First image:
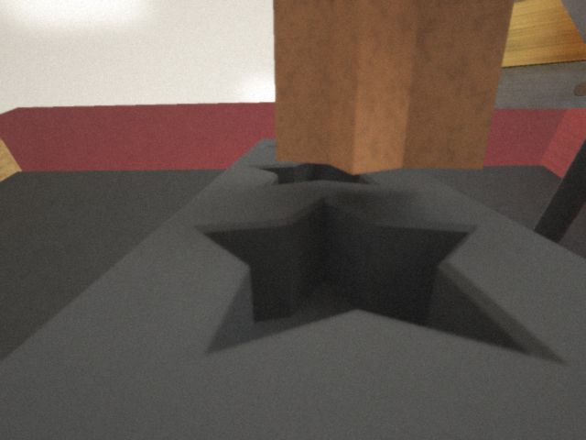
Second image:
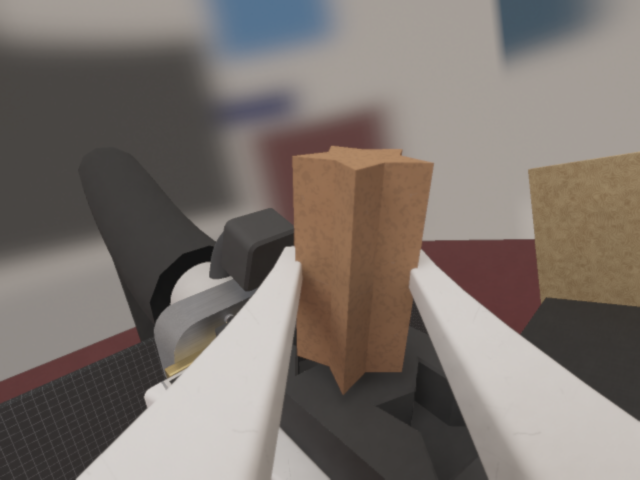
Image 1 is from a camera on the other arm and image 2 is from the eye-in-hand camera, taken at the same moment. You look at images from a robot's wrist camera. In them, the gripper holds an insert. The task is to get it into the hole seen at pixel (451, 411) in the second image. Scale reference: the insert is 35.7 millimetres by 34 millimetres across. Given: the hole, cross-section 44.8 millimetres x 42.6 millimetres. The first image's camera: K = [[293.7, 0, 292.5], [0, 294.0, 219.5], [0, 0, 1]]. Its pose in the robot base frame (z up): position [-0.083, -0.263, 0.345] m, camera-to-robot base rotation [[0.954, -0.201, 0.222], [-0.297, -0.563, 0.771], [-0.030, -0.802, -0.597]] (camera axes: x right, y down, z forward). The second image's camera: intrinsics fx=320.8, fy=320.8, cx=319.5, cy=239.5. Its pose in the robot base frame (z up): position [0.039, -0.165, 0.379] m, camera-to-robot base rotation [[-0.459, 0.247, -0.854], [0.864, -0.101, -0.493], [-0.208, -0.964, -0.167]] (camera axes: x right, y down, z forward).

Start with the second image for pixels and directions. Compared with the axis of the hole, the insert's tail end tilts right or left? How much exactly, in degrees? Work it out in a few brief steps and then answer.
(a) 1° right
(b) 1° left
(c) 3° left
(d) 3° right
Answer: Leading end at (349, 351)
50 mm back along its center line: (358, 220)
If it were straight, that would be at (351, 217)
The difference has a component of 8.4 px right
At about 3.34 px/mm, that's 8.4 / 3.34 = 2.5 mm
Its tail end leans asin(2.5 / 50) = 3° that way, so its leading end points left
Final answer: d
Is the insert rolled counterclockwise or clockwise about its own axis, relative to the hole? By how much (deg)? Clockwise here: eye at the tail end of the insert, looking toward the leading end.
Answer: 15° counterclockwise
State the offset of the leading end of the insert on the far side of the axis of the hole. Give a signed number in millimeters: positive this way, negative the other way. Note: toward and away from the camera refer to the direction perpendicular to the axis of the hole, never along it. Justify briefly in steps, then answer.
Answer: The second image: leading end at (349, 351), hole at (451, 411)
The first image: leading end at (370, 161), hole at (317, 169)
Let g be the gap along the axis, d the offset away from the second image's camera, and s the offset to the right in the second image
s ≈ -34.3 mm
In the second image it looks 7.5 mm out along the axis: 0.69 g + 0.71 d + 0.15 s = 7.5
In the first image it looks 1.7 mm out along the axis: 0.98 g - 0.11 d + 0.17 s = 1.7
Solving: g = 8.7 mm, d = 9.3 mm
Final answer: 9.3
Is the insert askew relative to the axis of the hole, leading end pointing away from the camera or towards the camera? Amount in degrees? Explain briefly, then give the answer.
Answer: Leading end at (349, 351)
50 mm back along its center line: (358, 220)
If it were straight, that would be at (351, 217)
The difference has a component of 2.3 px towards the camera
At about 1.18 px/mm, that's 2.3 / 1.18 = 1.9 mm
Its tail end leans asin(1.9 / 50) = 2° that way, so its leading end points away from the camera
Final answer: 2° away
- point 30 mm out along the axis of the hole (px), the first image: (319, 63)
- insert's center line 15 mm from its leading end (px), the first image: (377, 76)
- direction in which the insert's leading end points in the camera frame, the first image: [0.00, 0.95, 0.30]
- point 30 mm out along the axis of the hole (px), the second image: (465, 332)
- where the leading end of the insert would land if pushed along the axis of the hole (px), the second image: (349, 370)
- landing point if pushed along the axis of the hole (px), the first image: (367, 202)
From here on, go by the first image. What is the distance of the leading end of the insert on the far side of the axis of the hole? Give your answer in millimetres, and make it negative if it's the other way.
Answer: -33.2
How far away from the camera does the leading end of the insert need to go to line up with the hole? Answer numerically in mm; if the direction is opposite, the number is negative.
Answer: 33.2
